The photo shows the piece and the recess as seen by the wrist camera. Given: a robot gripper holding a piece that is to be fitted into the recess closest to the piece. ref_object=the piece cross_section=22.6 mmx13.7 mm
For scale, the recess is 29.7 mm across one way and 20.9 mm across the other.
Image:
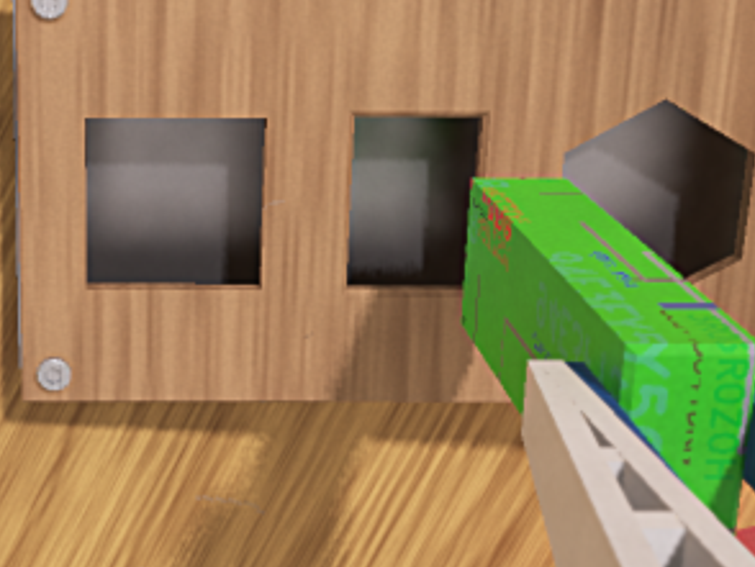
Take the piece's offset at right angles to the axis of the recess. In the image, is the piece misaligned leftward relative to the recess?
No
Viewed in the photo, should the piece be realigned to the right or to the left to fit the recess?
Left
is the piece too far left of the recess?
no
